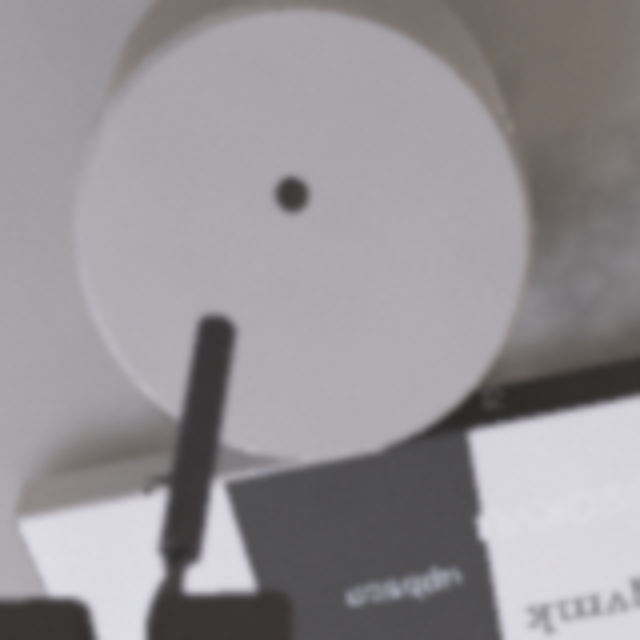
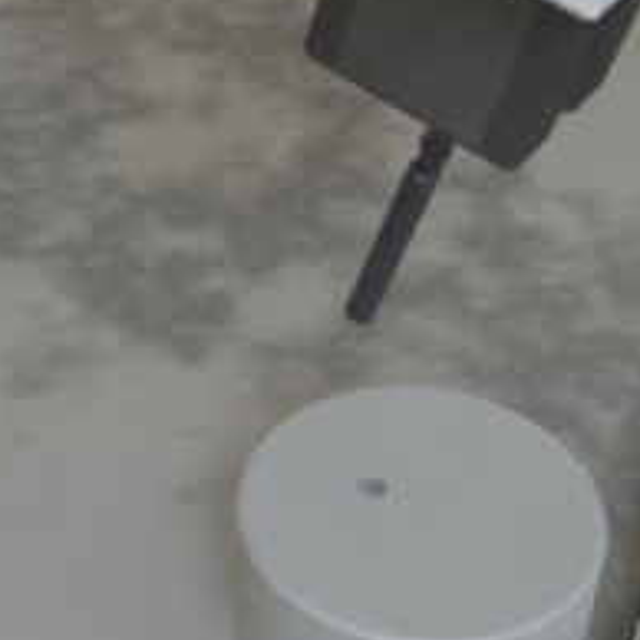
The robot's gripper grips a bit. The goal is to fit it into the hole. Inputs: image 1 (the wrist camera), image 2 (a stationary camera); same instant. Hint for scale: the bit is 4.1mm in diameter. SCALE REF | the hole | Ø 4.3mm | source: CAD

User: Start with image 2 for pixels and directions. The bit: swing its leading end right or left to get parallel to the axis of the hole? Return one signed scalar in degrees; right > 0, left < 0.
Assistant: 13

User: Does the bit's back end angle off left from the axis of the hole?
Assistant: No

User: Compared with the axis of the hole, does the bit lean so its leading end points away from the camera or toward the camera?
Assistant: Away

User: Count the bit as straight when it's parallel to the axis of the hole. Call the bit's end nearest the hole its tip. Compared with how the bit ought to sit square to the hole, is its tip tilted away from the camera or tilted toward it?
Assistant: Away from the camera

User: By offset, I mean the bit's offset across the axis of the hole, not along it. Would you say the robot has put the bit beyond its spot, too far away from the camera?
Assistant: No

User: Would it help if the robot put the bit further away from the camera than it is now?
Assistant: Yes

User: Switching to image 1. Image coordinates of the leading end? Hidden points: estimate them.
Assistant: [217, 326]

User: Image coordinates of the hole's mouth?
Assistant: [292, 195]

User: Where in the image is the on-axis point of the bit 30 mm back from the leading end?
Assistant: [177, 568]

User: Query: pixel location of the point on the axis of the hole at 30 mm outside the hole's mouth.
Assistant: [291, 303]

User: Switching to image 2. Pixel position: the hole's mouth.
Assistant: [372, 487]

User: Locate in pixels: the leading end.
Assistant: [358, 314]

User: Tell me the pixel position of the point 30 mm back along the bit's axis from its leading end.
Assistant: [429, 160]

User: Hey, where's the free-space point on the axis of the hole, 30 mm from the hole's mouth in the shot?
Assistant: [386, 331]

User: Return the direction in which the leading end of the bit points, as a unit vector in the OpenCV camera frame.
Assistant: [-0.23, 0.58, 0.78]

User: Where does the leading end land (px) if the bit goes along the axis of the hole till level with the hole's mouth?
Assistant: [343, 513]

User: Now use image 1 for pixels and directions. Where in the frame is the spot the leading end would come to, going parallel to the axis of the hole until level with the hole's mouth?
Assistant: [229, 187]

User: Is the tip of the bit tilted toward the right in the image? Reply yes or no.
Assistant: yes

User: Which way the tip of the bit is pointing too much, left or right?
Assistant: It points too much to the right.

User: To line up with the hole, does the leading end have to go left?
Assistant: No
